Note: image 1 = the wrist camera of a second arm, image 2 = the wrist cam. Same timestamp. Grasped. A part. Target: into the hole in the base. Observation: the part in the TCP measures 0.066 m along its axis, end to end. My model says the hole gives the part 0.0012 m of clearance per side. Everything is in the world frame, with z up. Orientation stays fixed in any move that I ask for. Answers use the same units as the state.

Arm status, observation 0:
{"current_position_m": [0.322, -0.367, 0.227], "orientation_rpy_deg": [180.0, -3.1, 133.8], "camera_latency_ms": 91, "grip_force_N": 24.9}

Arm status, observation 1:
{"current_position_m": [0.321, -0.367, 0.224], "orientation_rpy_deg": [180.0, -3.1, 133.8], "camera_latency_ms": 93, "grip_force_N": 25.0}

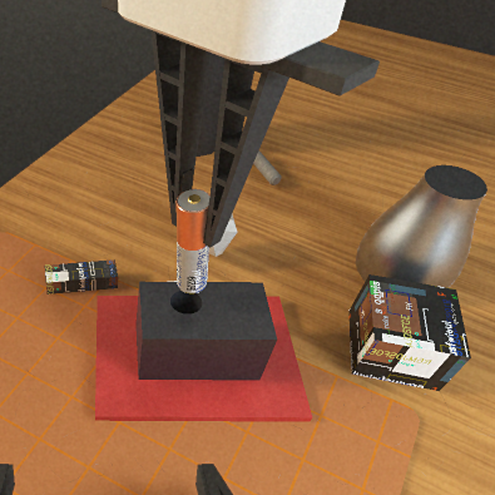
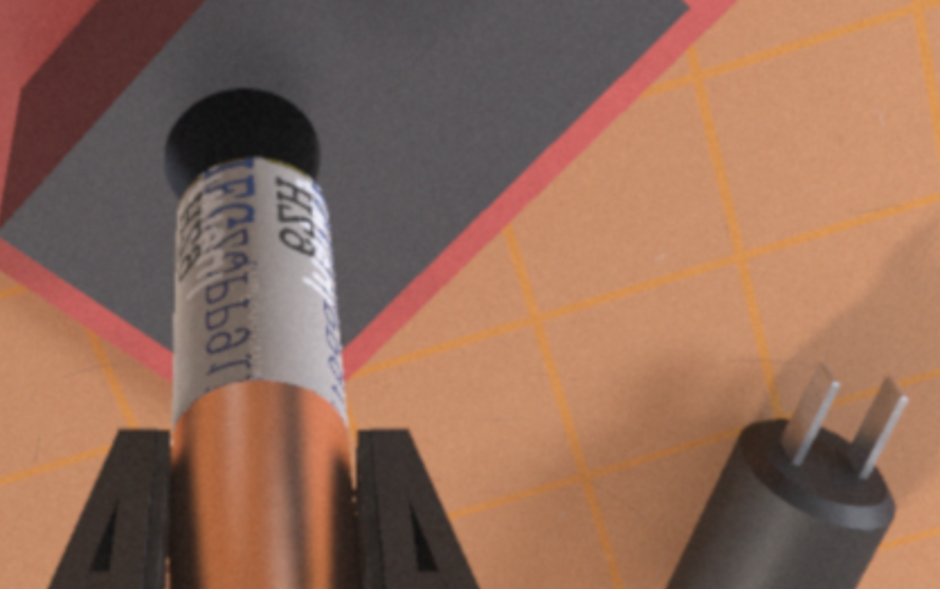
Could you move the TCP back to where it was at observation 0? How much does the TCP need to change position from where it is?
[0.001, 0.000, 0.003]

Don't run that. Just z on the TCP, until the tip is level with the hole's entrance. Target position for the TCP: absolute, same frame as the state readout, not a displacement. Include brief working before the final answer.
Now at [0.321, -0.367, 0.224]
Move by [0.000, 0.000, -0.017]
x: 0.321 + 0.000 = 0.321
y: -0.367 + 0.000 = -0.367
z: 0.224 - 0.017 = 0.207
Final answer: [0.321, -0.367, 0.207]

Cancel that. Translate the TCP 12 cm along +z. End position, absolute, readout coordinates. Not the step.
[0.321, -0.367, 0.344]
